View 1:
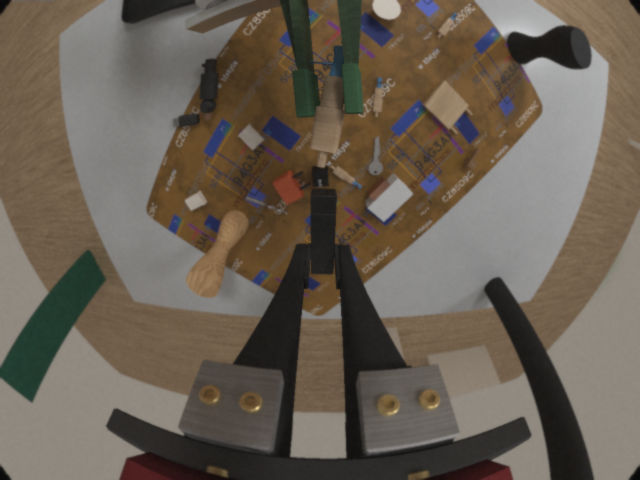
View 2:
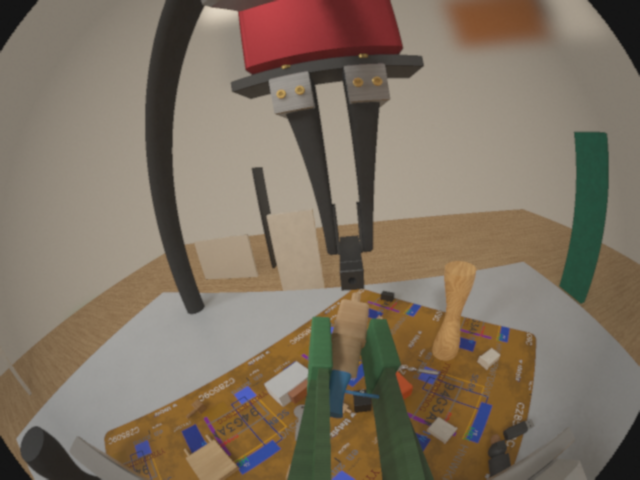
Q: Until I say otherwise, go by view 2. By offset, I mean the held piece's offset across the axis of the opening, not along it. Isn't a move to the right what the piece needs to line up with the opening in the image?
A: No
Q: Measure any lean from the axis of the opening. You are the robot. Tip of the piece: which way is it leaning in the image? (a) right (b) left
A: a
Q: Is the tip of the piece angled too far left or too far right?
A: Too far right
